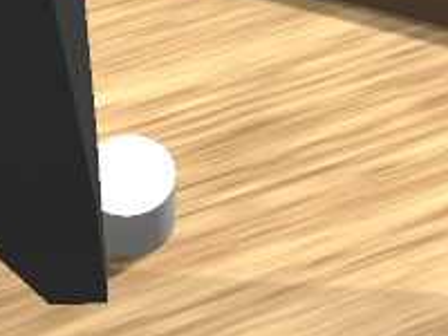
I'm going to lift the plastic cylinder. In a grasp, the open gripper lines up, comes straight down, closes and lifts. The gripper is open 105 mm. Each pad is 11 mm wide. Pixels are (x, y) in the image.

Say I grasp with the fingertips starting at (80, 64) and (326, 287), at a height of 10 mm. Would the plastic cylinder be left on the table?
Yes.
